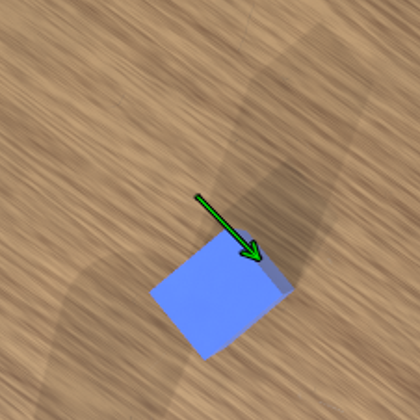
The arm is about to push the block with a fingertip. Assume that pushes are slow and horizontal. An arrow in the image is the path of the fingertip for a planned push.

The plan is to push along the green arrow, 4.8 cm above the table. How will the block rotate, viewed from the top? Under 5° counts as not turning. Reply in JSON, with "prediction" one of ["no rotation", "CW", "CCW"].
{"prediction": "CW"}
